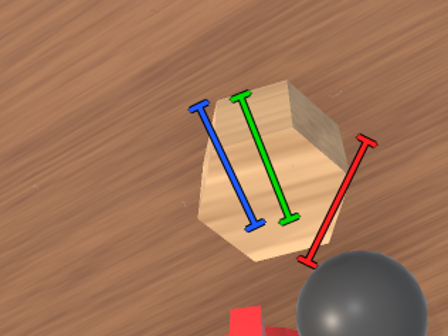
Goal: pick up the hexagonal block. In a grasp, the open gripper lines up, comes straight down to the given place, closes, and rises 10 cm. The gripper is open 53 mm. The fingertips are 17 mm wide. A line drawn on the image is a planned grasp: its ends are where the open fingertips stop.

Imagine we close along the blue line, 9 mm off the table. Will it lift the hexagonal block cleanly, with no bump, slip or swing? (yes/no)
yes
